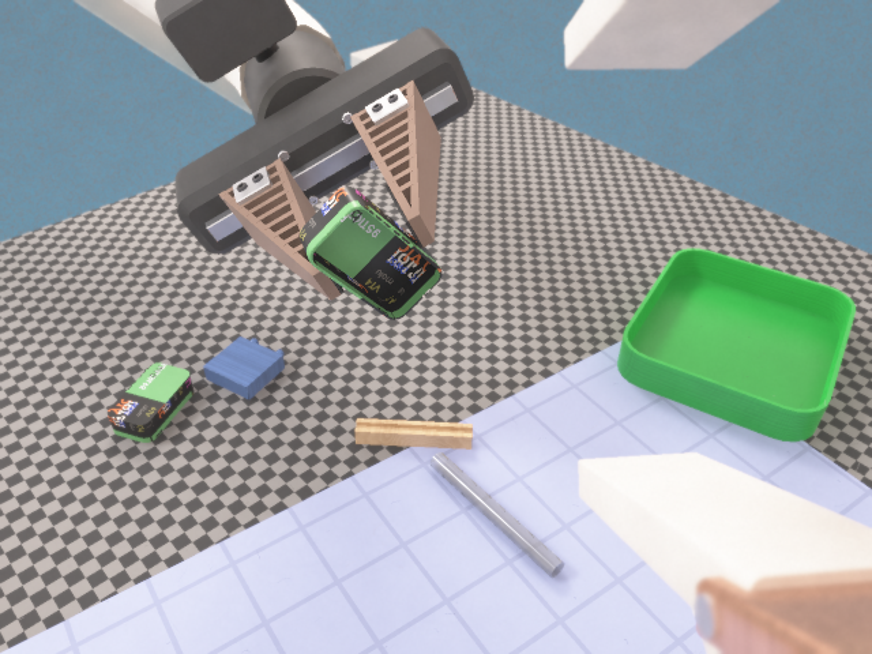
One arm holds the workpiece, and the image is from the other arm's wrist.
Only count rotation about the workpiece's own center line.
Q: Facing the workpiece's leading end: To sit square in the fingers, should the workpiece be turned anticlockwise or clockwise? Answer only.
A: clockwise

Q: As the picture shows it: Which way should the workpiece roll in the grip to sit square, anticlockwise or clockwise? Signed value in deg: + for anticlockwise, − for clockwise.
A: -16

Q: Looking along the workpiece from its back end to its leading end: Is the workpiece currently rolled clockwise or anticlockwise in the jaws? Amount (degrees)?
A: 16° clockwise
